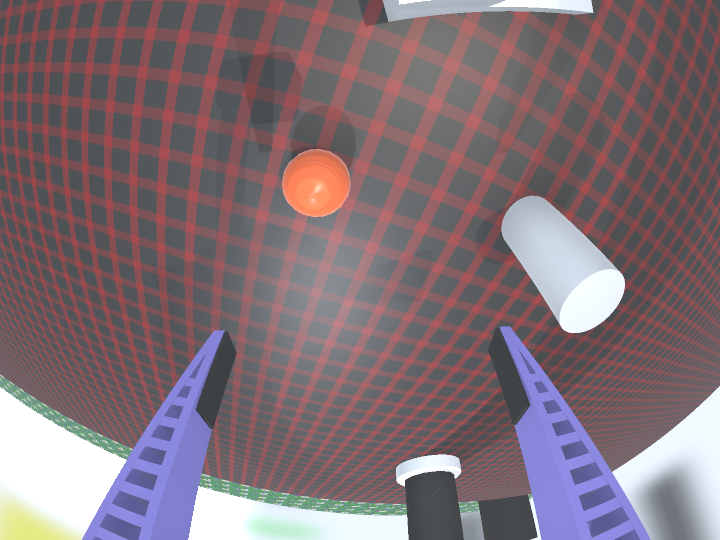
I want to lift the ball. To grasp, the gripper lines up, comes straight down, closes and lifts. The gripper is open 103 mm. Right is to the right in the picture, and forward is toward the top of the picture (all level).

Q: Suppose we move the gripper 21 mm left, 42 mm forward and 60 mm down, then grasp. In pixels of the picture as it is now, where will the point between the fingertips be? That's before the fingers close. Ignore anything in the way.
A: [316, 182]

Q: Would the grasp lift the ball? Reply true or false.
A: true
